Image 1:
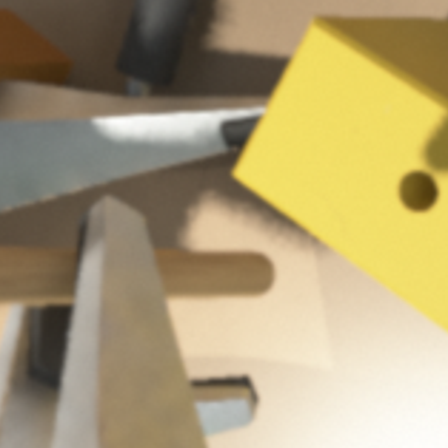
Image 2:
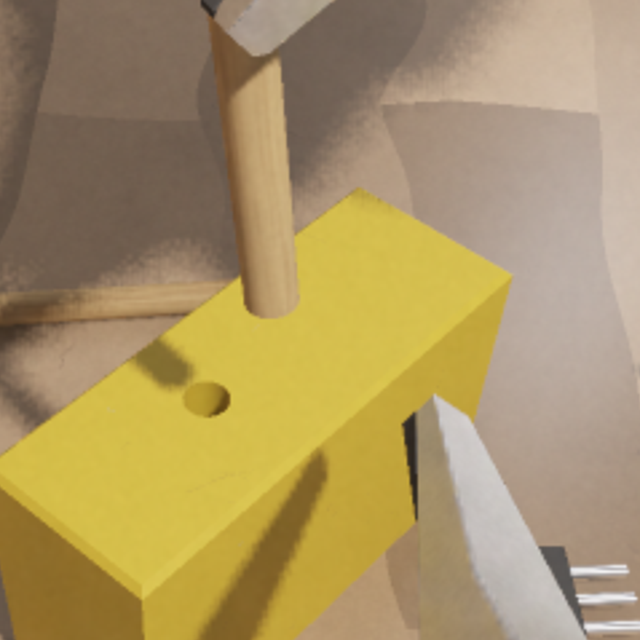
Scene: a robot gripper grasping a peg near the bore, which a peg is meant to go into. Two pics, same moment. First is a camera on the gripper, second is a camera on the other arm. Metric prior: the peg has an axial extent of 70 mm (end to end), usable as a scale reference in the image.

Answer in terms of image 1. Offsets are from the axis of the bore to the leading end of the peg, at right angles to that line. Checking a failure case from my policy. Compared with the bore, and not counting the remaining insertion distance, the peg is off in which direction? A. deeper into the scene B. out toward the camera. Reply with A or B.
A

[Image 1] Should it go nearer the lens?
Yes

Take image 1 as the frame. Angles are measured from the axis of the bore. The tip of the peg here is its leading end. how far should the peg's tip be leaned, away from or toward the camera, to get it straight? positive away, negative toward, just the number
-3°

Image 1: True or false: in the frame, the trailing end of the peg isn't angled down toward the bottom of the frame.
True

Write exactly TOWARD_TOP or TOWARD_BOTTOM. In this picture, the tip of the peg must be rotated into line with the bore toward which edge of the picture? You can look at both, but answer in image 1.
TOWARD_TOP

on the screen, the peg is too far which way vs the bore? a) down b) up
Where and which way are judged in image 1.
a
